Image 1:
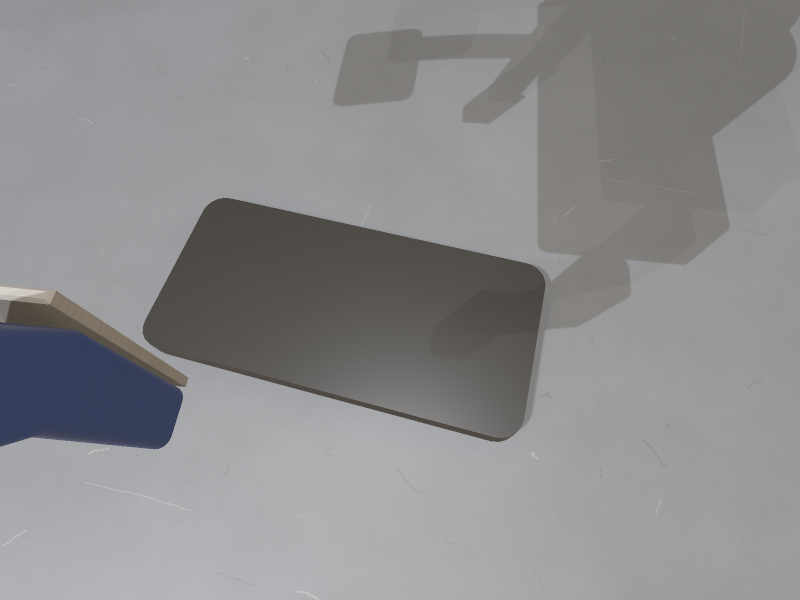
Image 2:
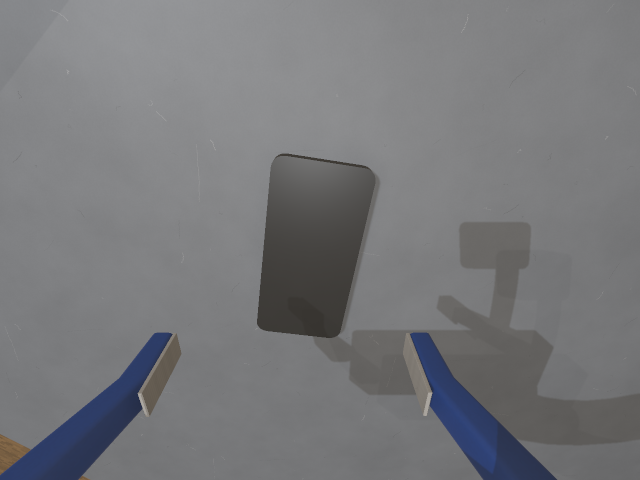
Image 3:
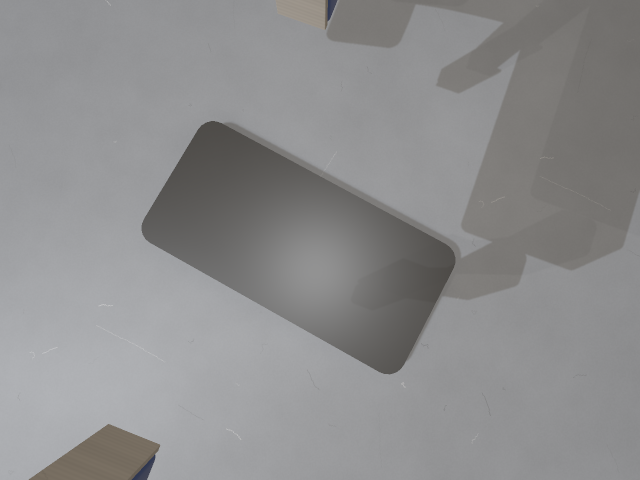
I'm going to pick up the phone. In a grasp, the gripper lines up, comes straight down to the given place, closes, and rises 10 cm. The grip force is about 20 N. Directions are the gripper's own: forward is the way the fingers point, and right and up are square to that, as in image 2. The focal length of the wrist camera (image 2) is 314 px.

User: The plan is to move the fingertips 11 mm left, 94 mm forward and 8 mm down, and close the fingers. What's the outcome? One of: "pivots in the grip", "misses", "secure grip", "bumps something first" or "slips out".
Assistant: bumps something first

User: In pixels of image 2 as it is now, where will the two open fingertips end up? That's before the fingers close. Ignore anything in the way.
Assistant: [217, 256] and [354, 256]

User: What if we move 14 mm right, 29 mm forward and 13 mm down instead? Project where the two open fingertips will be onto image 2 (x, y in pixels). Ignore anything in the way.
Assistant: [230, 321] and [412, 321]
